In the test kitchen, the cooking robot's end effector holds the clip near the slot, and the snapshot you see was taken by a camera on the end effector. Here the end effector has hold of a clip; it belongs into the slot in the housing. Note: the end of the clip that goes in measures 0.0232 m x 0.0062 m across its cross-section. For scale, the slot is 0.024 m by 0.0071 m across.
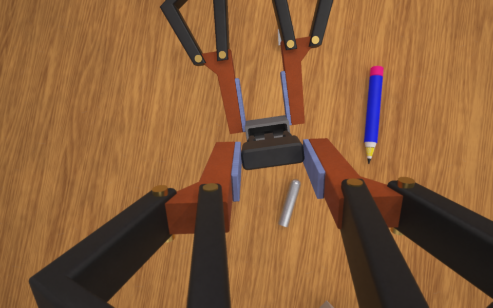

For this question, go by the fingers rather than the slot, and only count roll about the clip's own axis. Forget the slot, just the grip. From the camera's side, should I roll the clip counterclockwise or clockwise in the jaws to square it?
clockwise
